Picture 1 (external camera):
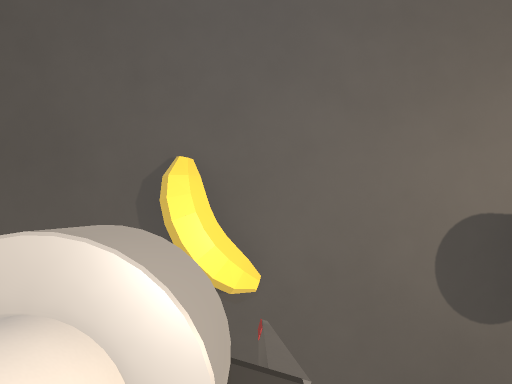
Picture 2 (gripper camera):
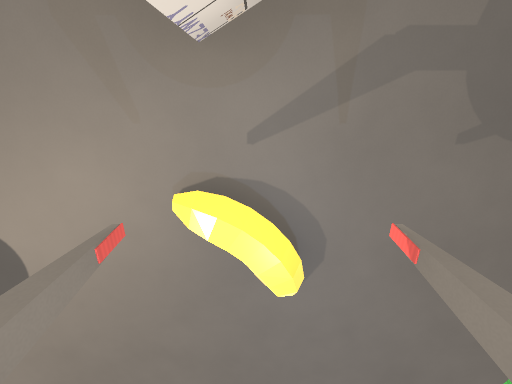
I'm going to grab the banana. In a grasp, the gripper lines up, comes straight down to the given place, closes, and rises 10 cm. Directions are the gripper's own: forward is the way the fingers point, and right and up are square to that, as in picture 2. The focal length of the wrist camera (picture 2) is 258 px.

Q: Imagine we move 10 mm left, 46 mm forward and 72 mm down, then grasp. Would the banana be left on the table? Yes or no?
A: Yes

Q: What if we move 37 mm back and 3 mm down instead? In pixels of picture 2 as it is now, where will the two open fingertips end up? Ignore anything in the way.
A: (62, 304) and (452, 305)

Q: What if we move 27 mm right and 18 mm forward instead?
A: (200, 209) and (429, 209)

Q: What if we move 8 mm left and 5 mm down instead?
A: (106, 240) and (367, 240)
